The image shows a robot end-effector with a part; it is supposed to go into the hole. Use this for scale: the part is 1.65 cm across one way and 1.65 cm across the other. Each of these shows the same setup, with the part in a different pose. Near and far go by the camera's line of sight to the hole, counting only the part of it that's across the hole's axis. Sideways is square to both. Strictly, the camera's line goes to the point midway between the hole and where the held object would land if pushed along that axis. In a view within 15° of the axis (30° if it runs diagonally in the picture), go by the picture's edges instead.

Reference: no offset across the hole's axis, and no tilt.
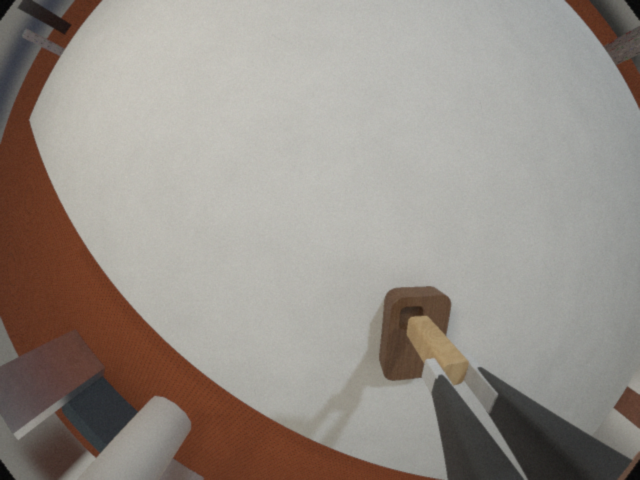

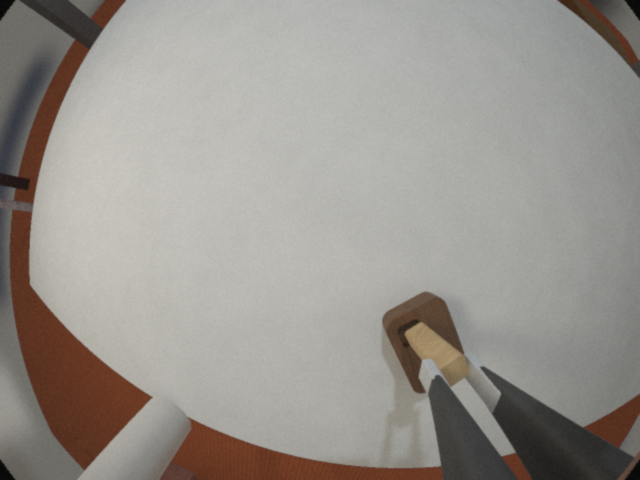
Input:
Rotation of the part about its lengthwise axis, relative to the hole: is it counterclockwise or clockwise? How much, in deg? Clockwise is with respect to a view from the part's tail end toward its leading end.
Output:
counterclockwise, 3°

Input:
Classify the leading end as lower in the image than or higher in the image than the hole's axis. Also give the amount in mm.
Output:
higher, 2.3 mm

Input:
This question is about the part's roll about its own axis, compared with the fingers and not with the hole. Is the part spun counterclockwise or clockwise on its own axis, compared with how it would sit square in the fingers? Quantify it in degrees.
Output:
counterclockwise, 31°

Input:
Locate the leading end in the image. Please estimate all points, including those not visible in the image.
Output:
(417, 335)

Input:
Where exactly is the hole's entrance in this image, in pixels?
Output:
(411, 333)

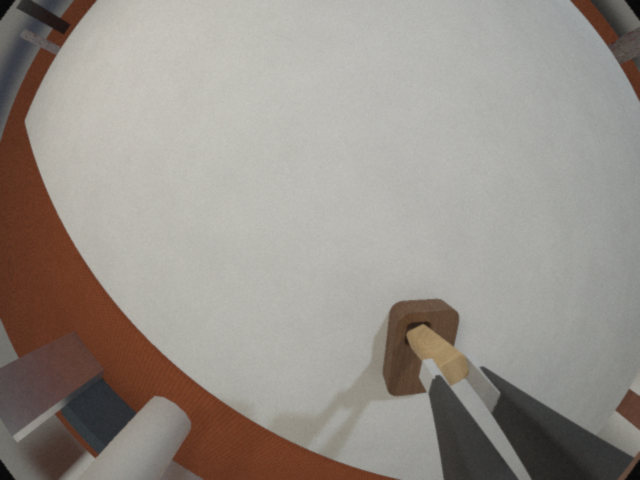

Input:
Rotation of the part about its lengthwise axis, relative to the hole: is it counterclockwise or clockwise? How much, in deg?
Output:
counterclockwise, 25°

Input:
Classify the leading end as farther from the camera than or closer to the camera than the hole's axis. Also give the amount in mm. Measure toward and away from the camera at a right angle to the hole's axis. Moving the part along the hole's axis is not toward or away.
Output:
farther, 1.4 mm

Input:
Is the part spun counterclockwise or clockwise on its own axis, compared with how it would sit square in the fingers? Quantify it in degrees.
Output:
counterclockwise, 24°

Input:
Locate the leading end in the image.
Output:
(418, 337)

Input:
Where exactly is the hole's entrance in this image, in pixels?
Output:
(418, 334)
